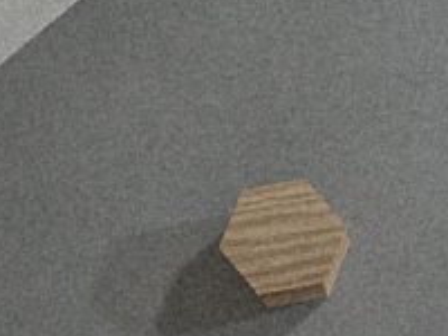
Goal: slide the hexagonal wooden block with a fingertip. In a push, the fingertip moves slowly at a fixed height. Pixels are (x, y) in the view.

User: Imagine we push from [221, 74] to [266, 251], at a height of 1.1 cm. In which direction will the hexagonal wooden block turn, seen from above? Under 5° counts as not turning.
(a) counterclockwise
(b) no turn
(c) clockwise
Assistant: a

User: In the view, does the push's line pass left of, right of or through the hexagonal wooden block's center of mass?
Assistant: Left of it

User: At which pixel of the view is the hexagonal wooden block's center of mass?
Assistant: [286, 244]
